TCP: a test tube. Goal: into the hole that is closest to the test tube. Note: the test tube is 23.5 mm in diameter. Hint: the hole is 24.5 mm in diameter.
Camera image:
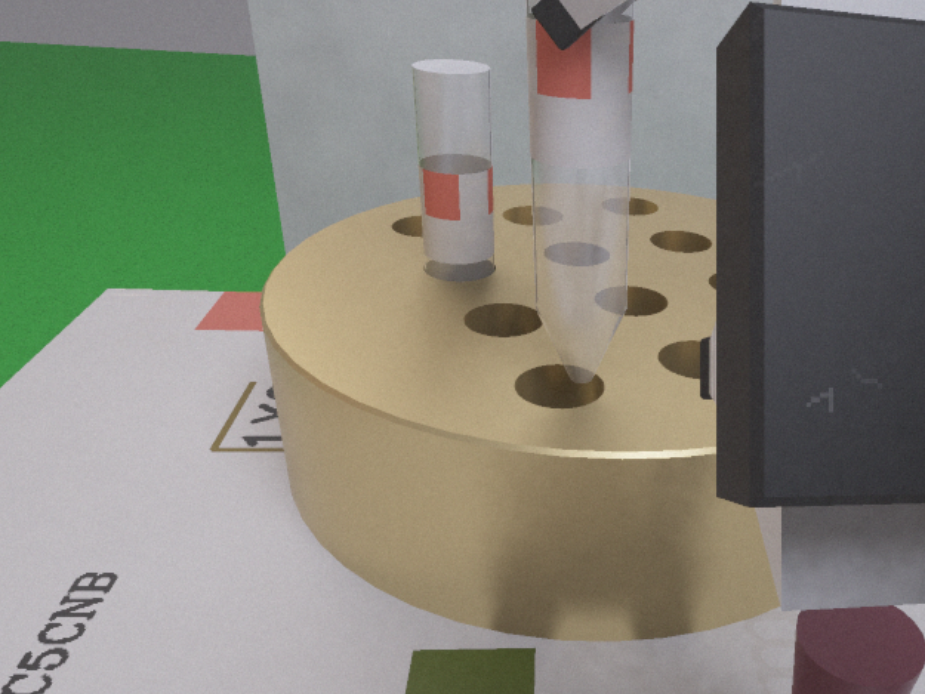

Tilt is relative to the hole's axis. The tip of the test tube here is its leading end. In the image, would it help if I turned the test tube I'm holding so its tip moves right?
No
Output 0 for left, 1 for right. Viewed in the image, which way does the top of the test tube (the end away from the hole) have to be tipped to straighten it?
1
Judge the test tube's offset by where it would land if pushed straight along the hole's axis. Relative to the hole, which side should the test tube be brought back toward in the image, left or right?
Left
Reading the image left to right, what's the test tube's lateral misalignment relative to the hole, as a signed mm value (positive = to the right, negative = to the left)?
+5.8 mm
